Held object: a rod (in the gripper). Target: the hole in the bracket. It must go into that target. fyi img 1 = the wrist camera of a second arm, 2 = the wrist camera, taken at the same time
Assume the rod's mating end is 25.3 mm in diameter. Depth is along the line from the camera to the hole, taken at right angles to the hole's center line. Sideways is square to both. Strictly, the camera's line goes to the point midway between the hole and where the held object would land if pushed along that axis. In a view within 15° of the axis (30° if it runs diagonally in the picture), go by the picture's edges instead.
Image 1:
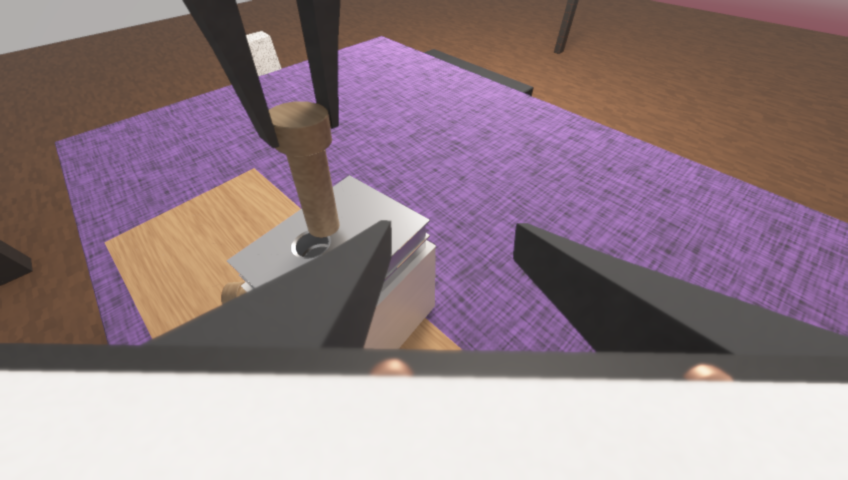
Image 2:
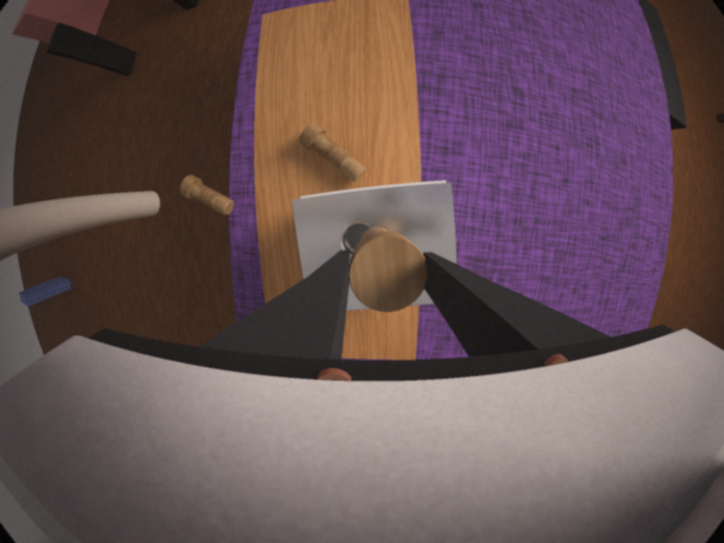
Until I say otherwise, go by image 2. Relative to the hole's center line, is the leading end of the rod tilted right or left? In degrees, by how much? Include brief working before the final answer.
Leading end at [376, 242]
50 mm back along its center line: [381, 255]
If it were straight, that would be at [372, 254]
The difference has a component of 8.8 px right
At about 1.63 px/mm, that's 8.8 / 1.63 = 5.4 mm
Its rear end leans asin(5.4 / 50) = 6° that way, so its leading end points left
=> 6° left
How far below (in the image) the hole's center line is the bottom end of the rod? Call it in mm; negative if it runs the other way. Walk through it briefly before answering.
Leading end at [376, 242], hole at [358, 240]
Gap along the axis ≈ 7.6 mm
Pushed straight in, it lands at [376, 241]
Its miss has a component of 0.6 px down in the image
Scale that way ≈ 1.21 px/mm
Offset = 0.6 / 1.21 = 0.5 mm
=> 0.5
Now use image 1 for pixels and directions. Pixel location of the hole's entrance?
[311, 243]
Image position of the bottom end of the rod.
[324, 228]
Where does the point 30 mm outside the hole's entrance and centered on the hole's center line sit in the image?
[299, 218]
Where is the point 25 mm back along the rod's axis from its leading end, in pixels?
[318, 204]
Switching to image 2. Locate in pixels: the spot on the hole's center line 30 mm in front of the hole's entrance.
[354, 246]
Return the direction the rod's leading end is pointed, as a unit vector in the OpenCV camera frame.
[-0.01, -0.24, 0.97]
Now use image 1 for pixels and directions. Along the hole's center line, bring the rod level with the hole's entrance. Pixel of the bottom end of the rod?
[326, 234]
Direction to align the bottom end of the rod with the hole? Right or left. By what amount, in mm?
14.1 mm left
